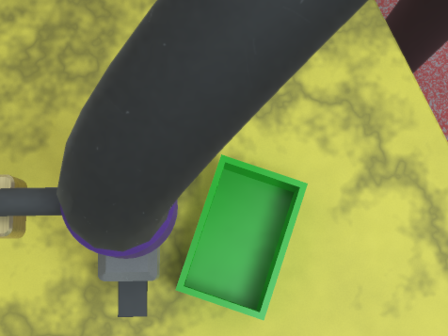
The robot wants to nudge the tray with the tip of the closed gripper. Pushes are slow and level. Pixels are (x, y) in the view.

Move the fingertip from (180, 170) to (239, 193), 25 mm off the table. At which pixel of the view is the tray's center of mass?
(240, 237)

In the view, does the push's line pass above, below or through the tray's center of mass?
Above it

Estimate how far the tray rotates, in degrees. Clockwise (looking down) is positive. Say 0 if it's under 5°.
20
